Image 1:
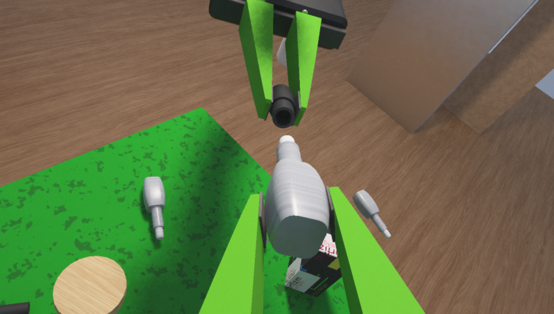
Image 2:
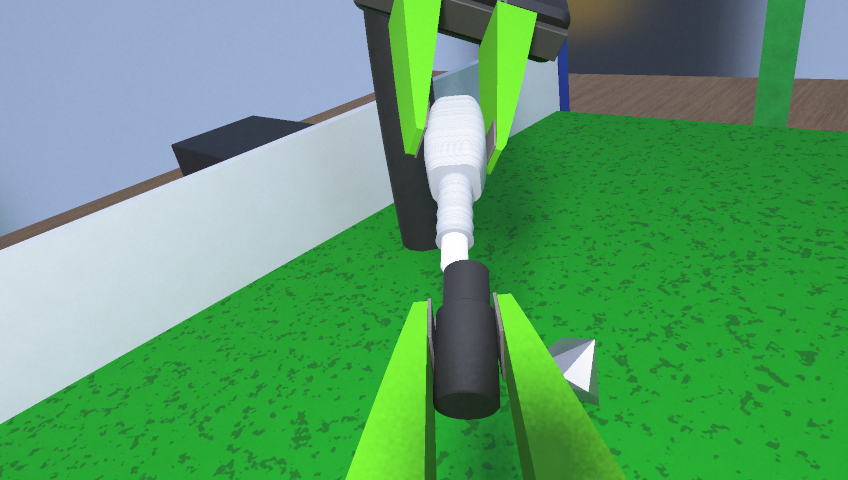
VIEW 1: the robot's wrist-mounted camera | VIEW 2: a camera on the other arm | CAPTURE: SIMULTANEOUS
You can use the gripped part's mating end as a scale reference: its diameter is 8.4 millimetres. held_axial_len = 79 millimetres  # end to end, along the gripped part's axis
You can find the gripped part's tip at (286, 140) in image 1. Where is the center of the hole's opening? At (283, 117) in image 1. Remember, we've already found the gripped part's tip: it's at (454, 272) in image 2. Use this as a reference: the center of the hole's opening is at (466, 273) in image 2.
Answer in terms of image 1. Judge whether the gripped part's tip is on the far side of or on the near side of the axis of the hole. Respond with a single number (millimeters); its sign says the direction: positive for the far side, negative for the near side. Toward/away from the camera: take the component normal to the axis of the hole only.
+10.4
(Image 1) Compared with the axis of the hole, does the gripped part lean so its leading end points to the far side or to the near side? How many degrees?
1° to the near side
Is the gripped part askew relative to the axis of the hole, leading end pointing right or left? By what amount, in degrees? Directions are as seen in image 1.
0°
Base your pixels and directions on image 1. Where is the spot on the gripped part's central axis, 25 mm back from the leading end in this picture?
(289, 163)
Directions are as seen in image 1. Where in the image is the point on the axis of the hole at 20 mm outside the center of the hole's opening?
(285, 132)
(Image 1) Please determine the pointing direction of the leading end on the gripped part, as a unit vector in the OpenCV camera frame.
[-0.04, -0.48, 0.88]
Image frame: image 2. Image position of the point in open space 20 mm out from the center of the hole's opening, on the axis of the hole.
(466, 221)
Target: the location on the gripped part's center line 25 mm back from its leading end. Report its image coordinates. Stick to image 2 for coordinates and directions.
(455, 212)
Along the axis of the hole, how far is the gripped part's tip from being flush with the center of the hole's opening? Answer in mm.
7.9 mm
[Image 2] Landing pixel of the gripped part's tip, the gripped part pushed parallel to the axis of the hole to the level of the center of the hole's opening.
(454, 294)
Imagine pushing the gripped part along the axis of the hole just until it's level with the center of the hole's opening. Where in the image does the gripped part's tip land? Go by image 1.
(285, 134)
